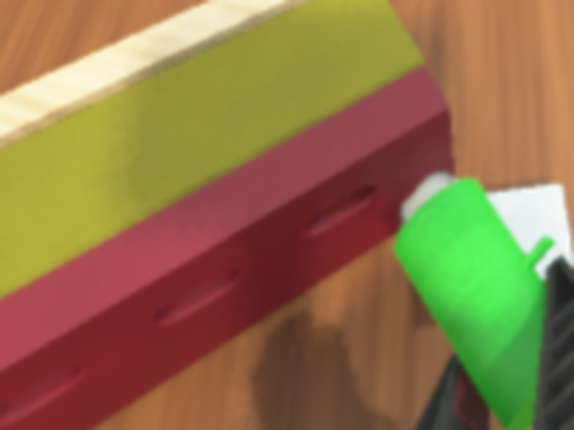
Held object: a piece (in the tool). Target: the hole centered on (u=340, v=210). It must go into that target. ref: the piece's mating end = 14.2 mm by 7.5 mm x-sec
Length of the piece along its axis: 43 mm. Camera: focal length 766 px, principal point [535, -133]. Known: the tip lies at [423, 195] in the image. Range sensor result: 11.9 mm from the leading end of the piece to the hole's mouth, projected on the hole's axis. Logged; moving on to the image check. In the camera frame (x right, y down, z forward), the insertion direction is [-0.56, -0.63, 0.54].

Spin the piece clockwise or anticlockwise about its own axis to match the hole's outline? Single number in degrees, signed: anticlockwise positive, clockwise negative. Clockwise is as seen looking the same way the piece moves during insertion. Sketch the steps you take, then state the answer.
Across its tip, its midline runs from [402, 218] to [444, 172]
Matched to the hole, that would run from [396, 213] to [449, 178]
So it's rolled about 30° anticlockwise
Final answer: -30
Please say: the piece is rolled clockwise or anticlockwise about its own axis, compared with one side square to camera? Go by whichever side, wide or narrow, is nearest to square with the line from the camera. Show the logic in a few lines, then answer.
Across its tip, its midline runs from [402, 218] to [444, 172]
Square to the camera, that would run from [397, 215] to [448, 176]
So it's rolled about 22° anticlockwise
Final answer: anticlockwise
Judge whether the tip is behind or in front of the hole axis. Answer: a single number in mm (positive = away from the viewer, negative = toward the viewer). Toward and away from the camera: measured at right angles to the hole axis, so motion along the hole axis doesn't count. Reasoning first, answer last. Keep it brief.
Tip at [423, 195], hole at [340, 210]
Gap along the axis ≈ 11.9 mm
Pushed straight in, it lands at [395, 146]
Its miss has a component of 25.2 px toward the viewer
Scale that way ≈ 1.77 px/mm
Offset = 25.2 / 1.77 = 14.2 mm
Final answer: -14.2
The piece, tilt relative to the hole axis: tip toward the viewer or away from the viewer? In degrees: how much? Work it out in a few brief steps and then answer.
If it were straight, the piece would be seen about 72° from end-on
It's seen about 61° from end-on
Its rear end leans 72 - 61 = 11° toward the viewer, so its tip points away from the viewer
Final answer: away, 11°
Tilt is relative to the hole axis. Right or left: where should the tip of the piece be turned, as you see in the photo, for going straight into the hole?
right
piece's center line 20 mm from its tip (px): [476, 279]
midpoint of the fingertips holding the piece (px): [519, 318]
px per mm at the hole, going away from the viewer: 1.7
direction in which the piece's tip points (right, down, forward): [-0.59, -0.49, 0.65]
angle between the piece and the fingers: 50°
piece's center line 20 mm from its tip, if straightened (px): [474, 288]
